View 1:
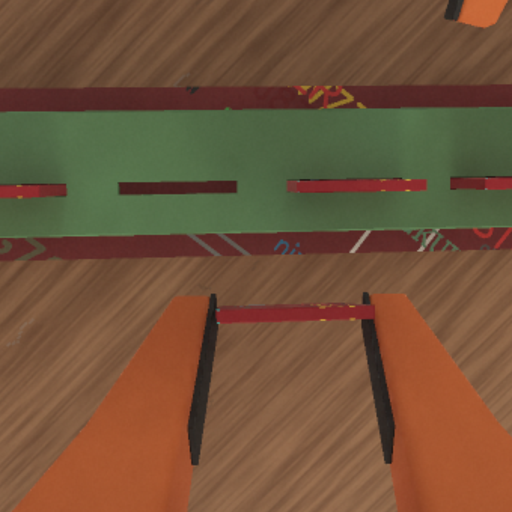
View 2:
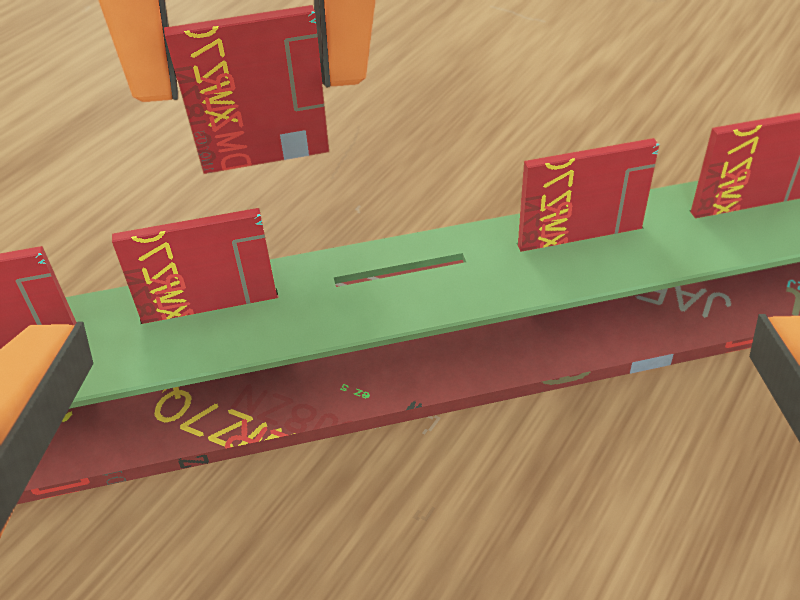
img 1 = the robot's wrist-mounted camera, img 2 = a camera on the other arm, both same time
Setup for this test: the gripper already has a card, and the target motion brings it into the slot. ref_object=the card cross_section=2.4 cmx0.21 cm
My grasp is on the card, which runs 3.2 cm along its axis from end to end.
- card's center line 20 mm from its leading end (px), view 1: (289,312)
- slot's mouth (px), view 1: (177,187)
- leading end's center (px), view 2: (266,159)
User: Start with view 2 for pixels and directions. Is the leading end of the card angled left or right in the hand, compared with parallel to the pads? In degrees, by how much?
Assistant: 5 degrees right
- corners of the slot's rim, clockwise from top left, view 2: (333,277), (462,253), (466,262), (335,287)
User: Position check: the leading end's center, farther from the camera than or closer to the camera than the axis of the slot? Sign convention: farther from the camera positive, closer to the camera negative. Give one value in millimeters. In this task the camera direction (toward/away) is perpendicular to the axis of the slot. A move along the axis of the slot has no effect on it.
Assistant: 22.0
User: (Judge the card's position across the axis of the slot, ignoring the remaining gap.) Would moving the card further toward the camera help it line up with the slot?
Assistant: Yes
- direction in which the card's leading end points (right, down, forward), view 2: [0.01, 0.57, 0.82]
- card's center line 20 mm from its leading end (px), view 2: (250,77)
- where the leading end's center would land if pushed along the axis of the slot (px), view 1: (275,299)
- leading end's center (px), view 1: (280,309)
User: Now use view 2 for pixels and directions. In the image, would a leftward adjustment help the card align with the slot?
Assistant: No
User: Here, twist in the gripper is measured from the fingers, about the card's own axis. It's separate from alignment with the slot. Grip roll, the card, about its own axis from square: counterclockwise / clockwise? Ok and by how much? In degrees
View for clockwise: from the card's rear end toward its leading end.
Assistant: 1 degree counterclockwise
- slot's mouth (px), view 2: (400,269)
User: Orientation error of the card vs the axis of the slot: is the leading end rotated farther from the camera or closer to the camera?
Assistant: farther
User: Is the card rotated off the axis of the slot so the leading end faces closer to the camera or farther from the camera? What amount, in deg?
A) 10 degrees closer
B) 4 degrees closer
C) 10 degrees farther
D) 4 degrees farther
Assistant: C
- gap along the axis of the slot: 11.8 mm
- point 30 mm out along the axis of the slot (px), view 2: (392,133)
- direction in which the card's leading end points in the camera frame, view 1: [-0.07, 0.02, 1.00]
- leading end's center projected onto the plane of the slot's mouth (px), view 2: (275,208)
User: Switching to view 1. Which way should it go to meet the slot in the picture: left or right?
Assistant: Left
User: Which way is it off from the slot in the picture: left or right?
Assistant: Right
